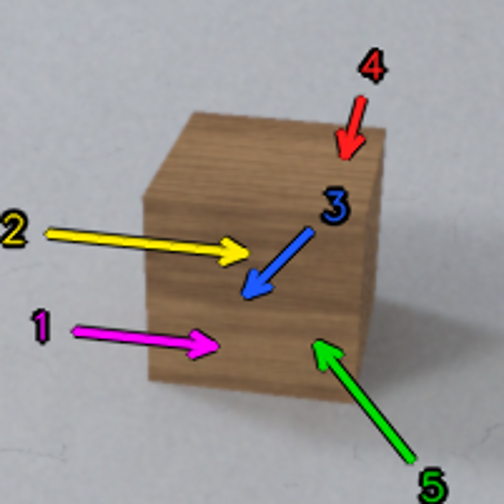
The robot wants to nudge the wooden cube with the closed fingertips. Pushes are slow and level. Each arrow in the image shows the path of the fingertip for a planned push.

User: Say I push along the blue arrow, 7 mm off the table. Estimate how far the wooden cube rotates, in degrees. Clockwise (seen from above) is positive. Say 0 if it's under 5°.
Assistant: -10
